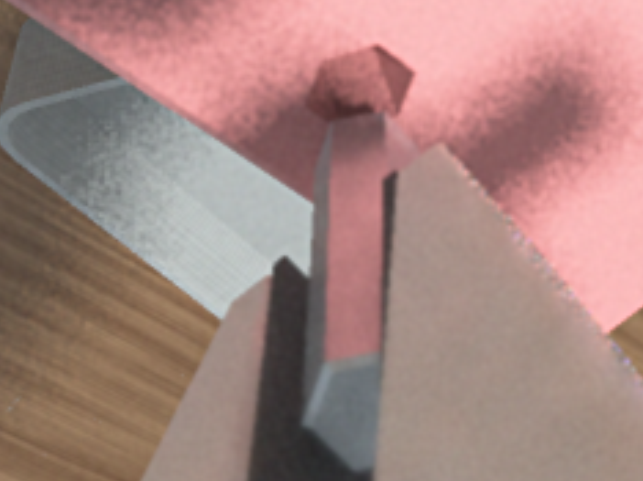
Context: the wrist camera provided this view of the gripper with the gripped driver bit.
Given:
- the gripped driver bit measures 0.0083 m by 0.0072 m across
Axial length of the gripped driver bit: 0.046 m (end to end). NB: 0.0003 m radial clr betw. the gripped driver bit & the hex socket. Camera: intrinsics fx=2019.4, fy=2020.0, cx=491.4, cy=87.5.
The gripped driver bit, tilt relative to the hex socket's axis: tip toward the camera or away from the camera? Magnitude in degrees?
Away, 26°
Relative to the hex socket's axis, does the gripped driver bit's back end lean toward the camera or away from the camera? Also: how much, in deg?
Toward, 26°
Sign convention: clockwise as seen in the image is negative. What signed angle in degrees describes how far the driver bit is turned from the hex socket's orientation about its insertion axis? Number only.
-3
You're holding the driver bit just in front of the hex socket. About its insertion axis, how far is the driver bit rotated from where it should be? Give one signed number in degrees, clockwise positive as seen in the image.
+3°
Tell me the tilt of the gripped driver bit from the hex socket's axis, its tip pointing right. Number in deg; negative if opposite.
+5
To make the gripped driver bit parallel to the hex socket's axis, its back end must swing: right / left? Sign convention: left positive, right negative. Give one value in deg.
-5
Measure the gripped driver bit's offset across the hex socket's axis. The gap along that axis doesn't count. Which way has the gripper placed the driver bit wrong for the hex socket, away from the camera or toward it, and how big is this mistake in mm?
Away from the camera, 3.7 mm.
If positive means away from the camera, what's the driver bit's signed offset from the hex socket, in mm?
+3.7 mm
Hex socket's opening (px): [360, 89]
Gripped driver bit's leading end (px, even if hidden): [367, 157]
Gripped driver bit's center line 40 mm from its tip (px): [373, 371]
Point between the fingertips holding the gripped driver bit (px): [393, 279]
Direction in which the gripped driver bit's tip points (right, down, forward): [-0.07, -0.28, 0.96]
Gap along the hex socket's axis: 3.6 mm
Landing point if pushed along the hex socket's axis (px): [357, 127]
